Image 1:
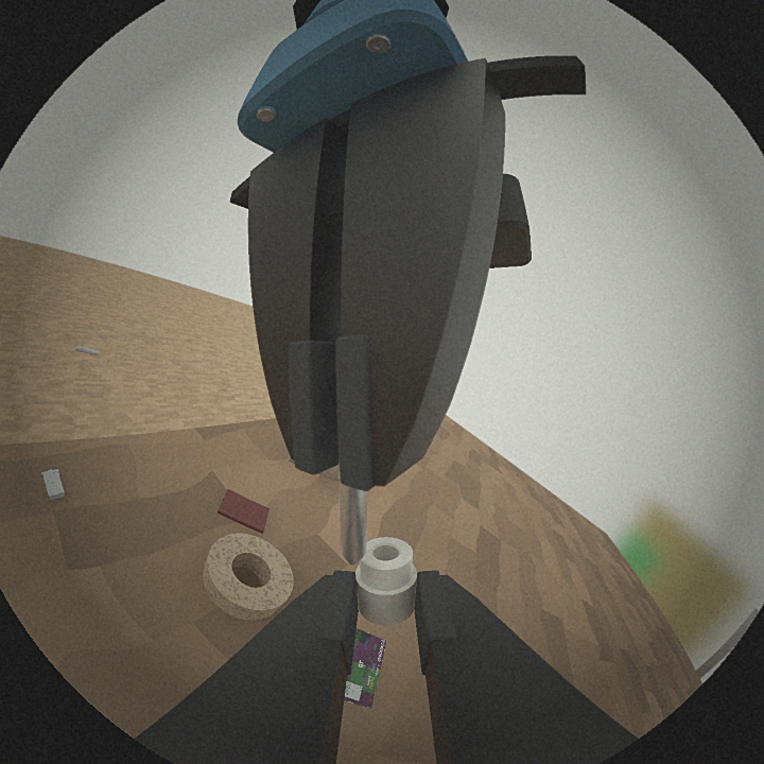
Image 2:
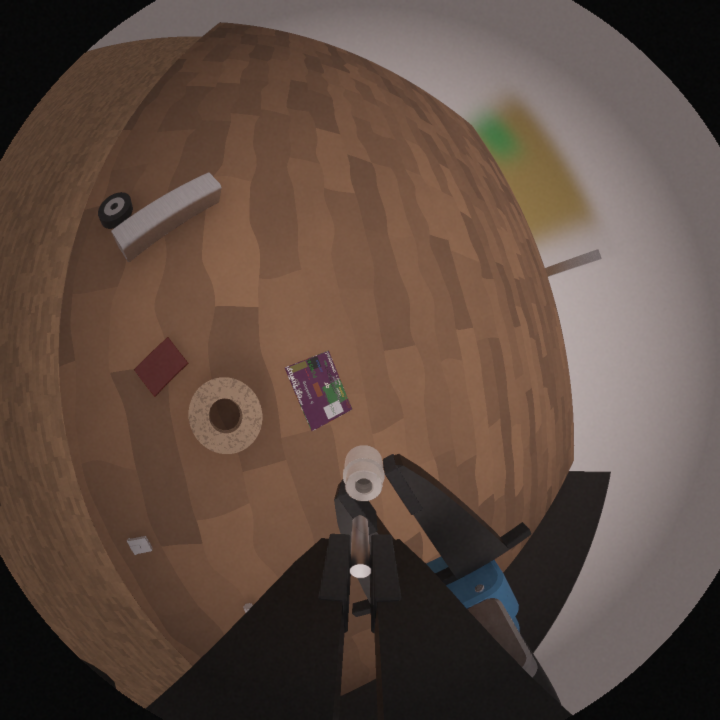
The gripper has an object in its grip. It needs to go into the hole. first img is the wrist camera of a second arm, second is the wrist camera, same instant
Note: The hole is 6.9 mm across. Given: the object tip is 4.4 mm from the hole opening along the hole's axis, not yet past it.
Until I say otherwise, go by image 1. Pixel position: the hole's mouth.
x=385, y=551
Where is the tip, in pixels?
x=353, y=562
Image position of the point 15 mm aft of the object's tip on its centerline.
x=353, y=508
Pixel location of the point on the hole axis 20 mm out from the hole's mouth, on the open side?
x=384, y=487
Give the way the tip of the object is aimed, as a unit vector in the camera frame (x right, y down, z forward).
[-0.04, 1.00, 0.01]
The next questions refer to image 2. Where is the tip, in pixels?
x=360, y=517
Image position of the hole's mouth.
x=363, y=486
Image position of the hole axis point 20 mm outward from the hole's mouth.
x=363, y=516
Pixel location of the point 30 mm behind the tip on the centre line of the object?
x=360, y=568
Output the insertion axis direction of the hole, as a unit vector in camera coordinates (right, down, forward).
[0.00, -0.02, 1.00]
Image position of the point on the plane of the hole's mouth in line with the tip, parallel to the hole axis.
x=360, y=511
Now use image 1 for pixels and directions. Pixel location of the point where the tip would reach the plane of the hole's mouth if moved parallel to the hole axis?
x=354, y=574
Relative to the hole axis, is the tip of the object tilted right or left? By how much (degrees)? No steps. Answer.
Left, 3°
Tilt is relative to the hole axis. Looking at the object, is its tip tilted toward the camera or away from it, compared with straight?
toward
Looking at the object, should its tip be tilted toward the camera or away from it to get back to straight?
away
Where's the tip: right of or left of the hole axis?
Left
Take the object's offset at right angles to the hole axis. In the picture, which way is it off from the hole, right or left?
left
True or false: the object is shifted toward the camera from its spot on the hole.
True
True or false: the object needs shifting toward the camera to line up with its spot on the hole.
False
